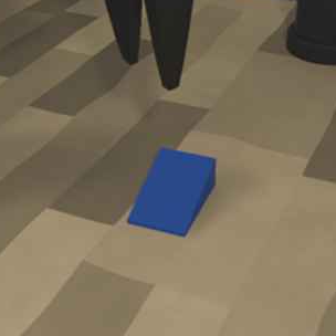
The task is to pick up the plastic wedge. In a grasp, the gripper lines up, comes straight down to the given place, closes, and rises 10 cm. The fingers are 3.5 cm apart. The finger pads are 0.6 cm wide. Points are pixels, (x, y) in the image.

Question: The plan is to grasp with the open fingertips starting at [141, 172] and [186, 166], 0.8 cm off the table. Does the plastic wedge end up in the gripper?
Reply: No.
